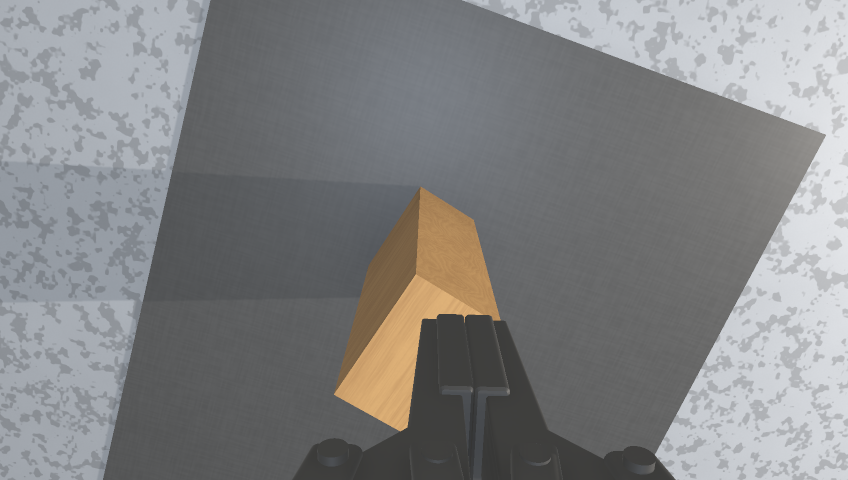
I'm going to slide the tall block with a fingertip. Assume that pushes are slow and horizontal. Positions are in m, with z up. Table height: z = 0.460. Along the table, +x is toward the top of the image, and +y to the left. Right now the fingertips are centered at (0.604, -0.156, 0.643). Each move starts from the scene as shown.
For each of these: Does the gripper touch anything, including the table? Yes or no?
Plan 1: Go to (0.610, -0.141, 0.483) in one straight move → Yes
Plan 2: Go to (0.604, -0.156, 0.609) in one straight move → No
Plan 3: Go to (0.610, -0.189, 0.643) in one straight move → No
